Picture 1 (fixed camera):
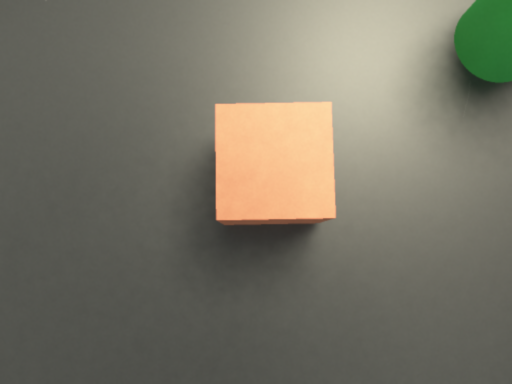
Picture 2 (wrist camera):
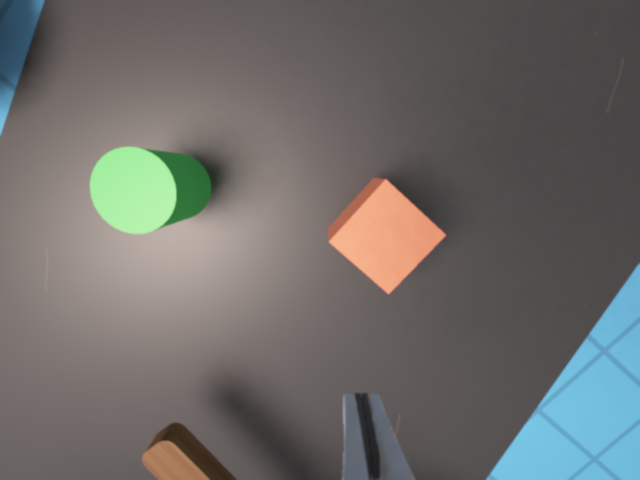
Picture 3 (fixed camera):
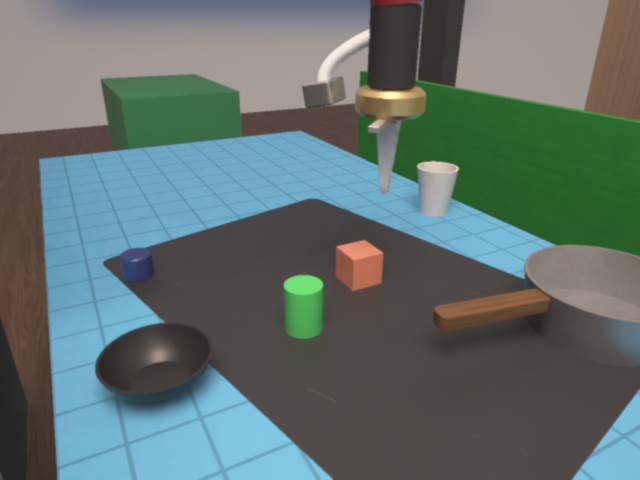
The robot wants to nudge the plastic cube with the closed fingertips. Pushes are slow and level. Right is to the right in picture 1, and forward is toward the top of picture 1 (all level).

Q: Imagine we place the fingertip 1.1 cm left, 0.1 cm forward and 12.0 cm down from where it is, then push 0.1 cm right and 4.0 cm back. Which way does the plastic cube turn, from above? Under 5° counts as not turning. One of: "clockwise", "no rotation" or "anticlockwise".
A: anticlockwise
